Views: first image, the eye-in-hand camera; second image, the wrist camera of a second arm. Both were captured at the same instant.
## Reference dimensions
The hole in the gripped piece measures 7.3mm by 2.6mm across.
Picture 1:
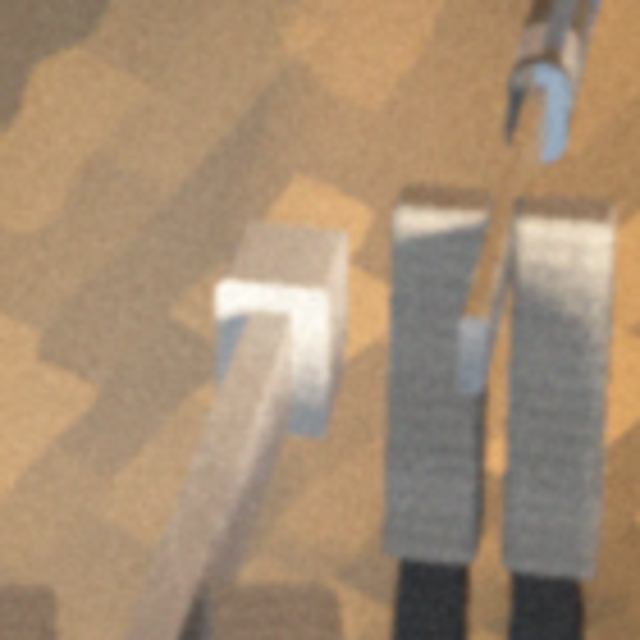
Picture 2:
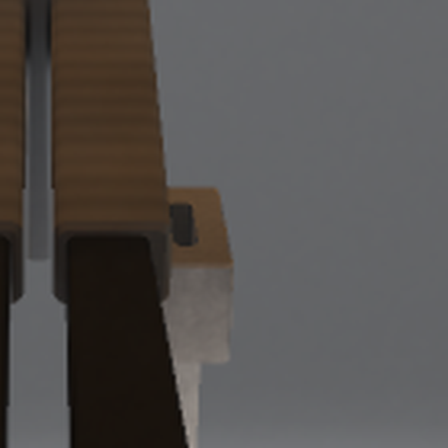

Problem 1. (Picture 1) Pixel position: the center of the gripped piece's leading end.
(295, 295)
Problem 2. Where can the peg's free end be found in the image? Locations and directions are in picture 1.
(472, 355)
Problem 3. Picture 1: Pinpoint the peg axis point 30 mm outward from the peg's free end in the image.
(426, 531)
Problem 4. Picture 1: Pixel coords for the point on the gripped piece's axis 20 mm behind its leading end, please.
(252, 416)
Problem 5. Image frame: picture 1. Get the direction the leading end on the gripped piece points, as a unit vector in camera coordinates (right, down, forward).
[0.24, -0.35, 0.91]
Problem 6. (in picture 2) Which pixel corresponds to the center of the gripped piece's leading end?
(183, 224)
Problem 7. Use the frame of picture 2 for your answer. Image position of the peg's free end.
(38, 236)
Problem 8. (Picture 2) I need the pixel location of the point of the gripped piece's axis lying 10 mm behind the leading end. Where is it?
(180, 307)
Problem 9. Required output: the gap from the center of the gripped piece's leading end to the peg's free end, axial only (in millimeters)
3
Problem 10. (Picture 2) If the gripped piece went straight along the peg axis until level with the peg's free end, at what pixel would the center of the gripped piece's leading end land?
(183, 202)
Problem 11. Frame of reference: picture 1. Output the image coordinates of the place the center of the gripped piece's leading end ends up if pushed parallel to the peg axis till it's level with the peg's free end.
(300, 282)
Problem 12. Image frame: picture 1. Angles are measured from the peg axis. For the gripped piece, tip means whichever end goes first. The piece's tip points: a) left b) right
a
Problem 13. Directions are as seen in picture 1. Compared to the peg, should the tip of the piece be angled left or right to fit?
Right.
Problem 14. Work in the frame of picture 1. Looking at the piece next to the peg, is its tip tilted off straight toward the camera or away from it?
Its tip is tilted off toward the camera.
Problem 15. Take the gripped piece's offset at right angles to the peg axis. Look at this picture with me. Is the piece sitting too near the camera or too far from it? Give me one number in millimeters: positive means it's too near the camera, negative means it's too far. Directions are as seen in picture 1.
+1 mm
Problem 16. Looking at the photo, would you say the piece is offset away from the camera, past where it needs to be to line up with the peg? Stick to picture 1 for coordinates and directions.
No
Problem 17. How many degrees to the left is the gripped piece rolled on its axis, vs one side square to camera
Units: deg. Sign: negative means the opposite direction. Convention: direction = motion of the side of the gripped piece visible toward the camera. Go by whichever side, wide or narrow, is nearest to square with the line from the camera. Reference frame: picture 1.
17
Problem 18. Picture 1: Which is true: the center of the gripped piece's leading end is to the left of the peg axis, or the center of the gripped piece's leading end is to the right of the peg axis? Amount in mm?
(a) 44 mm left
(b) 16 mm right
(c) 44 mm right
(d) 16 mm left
d
